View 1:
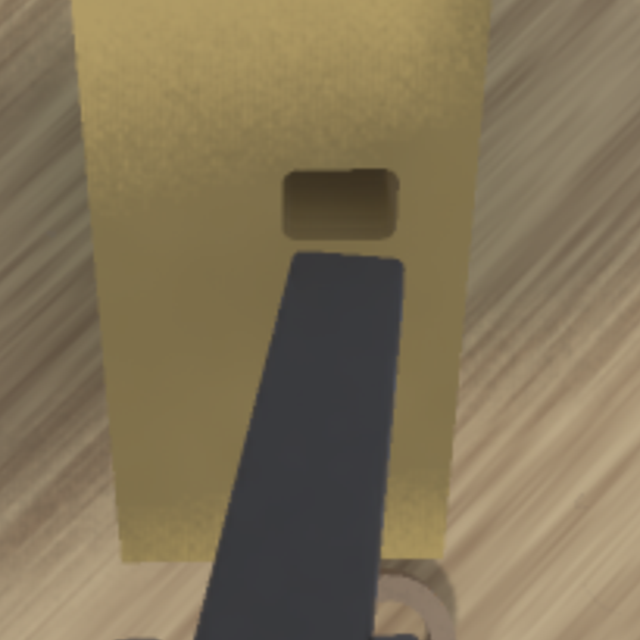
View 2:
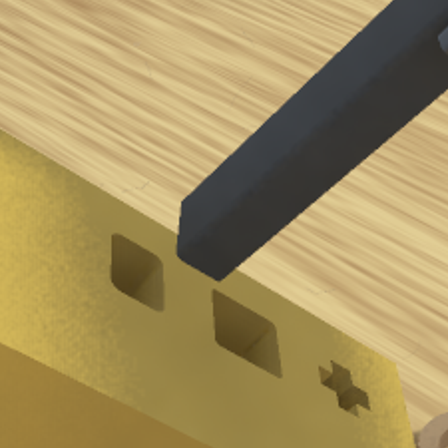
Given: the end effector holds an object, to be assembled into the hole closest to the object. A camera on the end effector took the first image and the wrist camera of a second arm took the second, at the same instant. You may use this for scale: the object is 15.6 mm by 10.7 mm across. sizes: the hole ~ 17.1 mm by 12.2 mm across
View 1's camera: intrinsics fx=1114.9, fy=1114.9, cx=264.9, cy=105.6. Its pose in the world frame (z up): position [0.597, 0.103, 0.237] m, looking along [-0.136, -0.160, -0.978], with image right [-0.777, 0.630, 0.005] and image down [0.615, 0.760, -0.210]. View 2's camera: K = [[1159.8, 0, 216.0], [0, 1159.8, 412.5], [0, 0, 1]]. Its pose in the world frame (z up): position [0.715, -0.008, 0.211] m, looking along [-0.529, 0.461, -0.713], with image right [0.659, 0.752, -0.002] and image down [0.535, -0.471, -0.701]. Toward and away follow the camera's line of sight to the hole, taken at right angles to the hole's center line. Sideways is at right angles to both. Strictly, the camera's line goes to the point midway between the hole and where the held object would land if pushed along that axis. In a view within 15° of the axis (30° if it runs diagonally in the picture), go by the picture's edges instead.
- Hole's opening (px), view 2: (137, 272)
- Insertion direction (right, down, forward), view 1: [-0.01, -0.44, 0.90]
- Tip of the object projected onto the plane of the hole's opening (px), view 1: (340, 236)
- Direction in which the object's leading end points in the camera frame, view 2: [-0.61, 0.44, 0.66]
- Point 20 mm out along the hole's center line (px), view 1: (351, 284)
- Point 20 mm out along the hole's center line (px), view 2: (202, 200)
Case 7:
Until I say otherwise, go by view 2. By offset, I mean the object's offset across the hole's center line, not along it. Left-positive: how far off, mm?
-5 mm
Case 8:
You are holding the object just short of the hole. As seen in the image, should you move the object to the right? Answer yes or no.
No
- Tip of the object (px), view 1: (347, 286)
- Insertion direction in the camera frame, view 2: [-0.62, 0.57, 0.54]
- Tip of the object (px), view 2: (201, 240)
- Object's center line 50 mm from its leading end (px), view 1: (298, 574)
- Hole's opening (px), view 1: (340, 205)
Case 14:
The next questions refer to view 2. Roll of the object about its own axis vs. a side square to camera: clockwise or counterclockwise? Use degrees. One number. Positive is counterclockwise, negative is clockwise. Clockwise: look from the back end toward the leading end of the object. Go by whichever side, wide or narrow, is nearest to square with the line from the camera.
29
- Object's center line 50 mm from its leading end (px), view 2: (393, 67)
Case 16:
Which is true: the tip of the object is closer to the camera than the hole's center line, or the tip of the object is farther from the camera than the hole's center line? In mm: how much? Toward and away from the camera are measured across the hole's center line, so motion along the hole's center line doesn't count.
Farther, 2 mm
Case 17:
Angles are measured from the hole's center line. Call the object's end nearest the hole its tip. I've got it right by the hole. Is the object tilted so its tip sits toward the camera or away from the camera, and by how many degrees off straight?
Tip away from the camera, 9°
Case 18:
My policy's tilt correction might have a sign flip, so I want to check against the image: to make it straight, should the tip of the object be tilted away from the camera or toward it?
The tip should be tilted toward the camera.
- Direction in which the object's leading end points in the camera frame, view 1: [0.16, -0.43, 0.89]
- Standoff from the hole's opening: 13 mm
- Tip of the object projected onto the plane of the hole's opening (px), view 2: (160, 284)
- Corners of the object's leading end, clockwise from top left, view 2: (181, 197), (226, 224), (222, 284), (174, 257)
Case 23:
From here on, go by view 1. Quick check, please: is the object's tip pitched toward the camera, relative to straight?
No
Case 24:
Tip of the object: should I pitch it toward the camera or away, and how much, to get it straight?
Toward, 2°
